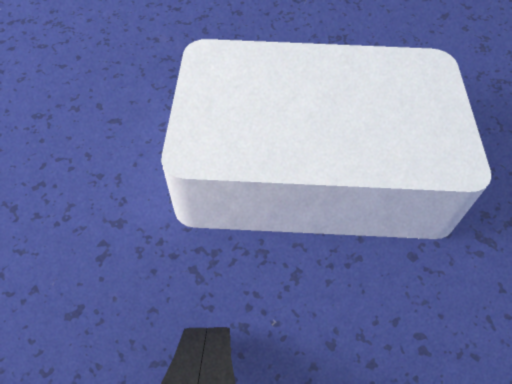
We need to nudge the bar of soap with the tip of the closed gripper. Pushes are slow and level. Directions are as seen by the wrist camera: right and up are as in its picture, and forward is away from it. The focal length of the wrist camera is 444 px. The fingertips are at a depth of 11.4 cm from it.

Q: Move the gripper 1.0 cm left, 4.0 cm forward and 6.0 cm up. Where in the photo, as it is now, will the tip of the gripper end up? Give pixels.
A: [191, 124]

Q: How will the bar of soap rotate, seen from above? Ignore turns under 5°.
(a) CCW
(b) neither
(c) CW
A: c
